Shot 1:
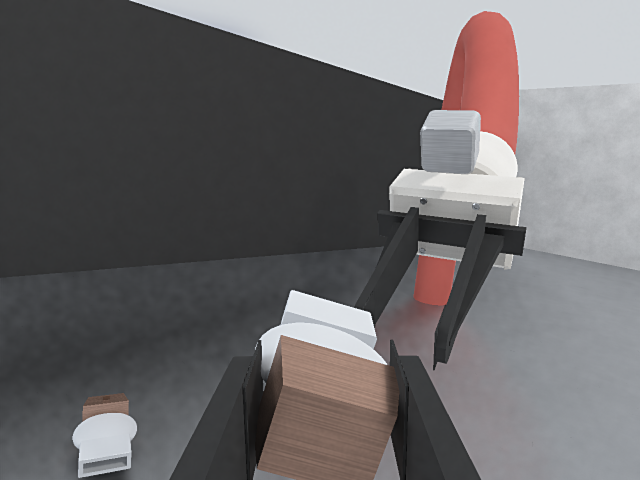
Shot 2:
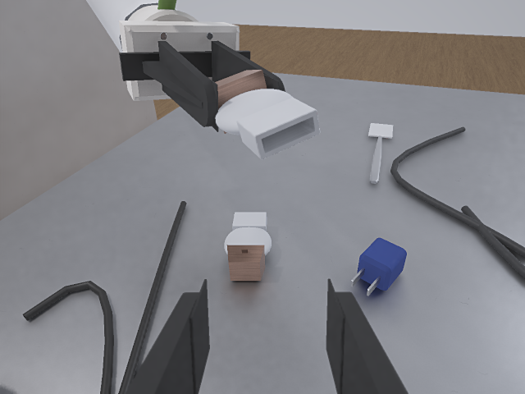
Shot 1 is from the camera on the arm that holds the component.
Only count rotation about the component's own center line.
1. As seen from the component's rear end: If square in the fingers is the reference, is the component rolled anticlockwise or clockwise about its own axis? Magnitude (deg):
clockwise, 17.3°
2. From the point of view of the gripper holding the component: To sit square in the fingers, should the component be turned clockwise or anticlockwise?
anticlockwise
